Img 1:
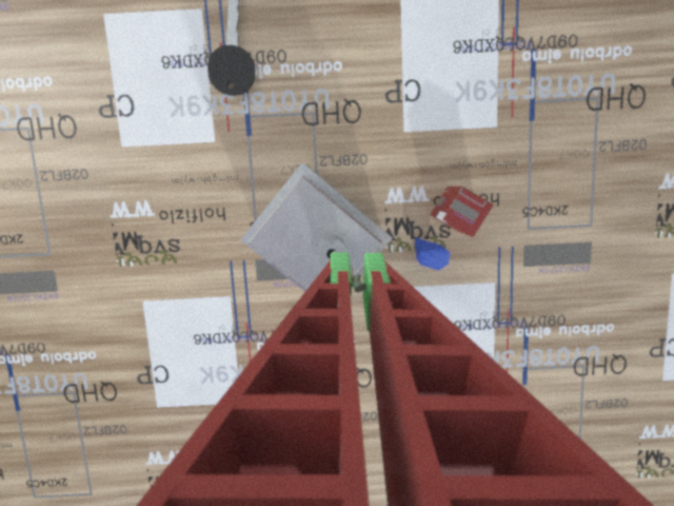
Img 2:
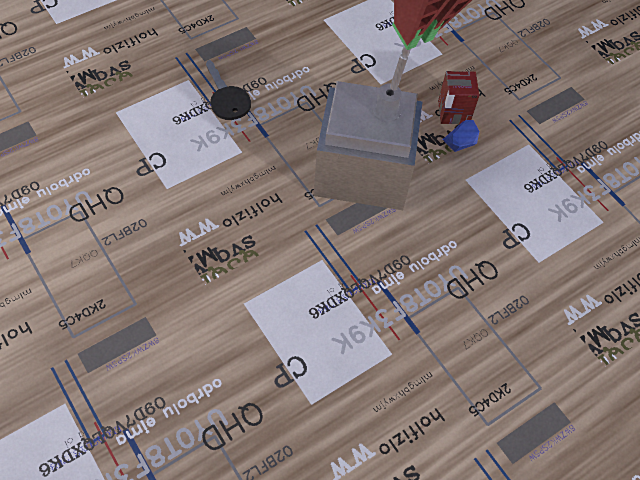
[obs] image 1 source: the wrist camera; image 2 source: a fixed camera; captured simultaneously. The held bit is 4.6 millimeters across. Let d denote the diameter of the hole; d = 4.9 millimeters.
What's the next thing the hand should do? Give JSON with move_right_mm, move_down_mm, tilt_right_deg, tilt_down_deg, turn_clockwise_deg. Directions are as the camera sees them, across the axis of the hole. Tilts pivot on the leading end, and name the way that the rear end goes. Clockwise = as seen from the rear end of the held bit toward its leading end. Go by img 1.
{"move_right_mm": -1.9, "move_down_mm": -0.2, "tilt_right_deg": -7, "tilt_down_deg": 0, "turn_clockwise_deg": 0}
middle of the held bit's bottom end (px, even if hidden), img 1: (336, 255)
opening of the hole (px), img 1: (331, 254)
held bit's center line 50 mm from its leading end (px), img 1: (358, 283)
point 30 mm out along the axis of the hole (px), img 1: (331, 268)
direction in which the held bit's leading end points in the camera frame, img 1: [-0.14, -0.17, 0.98]
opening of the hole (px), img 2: (390, 92)
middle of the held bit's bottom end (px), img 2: (393, 88)
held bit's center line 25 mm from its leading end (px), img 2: (404, 56)
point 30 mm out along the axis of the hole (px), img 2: (396, 56)
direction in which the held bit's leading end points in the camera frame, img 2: [-0.16, 0.55, 0.82]
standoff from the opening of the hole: 3 mm
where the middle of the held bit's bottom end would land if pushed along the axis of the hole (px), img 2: (392, 91)
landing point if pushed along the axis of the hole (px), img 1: (336, 254)

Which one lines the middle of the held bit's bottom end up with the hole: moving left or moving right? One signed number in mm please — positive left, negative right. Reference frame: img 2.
+2

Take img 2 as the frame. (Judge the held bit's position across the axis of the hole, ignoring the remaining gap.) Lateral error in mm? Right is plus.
2 mm
